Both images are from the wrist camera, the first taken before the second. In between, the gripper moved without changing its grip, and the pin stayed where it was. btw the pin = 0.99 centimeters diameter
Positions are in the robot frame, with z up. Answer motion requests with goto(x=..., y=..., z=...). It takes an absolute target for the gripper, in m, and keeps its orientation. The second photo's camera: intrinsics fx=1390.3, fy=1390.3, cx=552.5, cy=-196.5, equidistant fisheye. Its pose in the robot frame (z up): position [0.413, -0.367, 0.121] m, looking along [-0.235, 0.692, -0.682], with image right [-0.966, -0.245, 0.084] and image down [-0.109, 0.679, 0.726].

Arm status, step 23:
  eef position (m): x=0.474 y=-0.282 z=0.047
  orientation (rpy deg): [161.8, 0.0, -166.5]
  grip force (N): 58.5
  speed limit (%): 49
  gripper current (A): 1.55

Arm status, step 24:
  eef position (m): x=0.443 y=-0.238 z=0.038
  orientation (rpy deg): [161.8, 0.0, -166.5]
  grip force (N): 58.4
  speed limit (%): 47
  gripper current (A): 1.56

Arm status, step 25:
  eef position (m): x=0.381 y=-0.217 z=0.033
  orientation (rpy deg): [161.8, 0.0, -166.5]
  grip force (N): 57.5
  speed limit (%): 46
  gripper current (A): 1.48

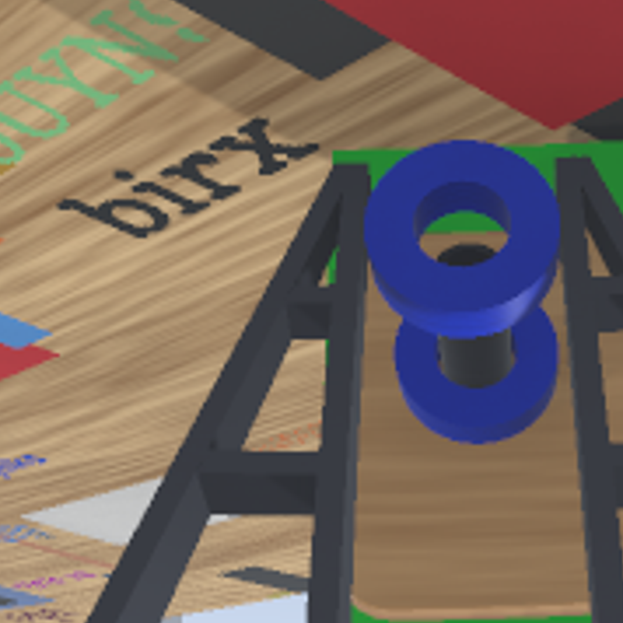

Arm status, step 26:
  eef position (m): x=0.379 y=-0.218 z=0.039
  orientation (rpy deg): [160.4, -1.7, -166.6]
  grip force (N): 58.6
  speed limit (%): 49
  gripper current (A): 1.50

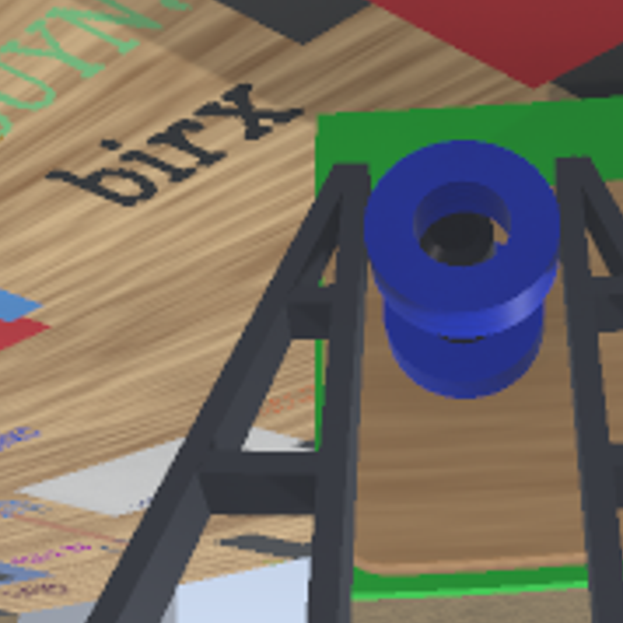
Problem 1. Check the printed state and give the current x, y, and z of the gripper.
x=0.379 y=-0.218 z=0.039

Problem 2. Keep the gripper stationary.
goto(x=0.379, y=-0.218, z=0.039)

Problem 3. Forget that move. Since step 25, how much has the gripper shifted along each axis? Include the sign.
x=-0.002 y=-0.001 z=0.006

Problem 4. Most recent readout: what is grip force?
58.6 N
